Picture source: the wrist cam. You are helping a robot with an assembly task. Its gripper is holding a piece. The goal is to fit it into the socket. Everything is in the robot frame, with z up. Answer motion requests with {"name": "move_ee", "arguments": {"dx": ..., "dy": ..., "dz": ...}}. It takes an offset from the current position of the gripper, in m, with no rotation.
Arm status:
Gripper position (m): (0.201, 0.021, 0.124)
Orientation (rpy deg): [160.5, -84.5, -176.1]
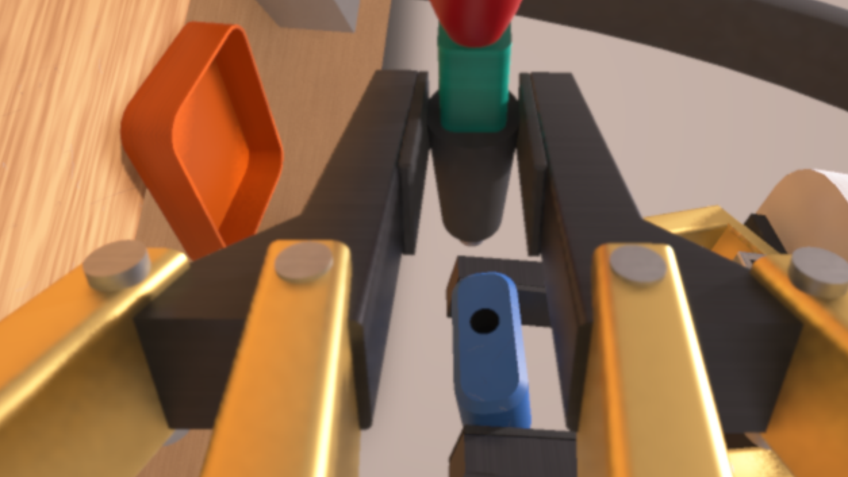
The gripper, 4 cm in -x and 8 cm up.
{"name": "move_ee", "arguments": {"dx": -0.040, "dy": 0.000, "dz": 0.080}}
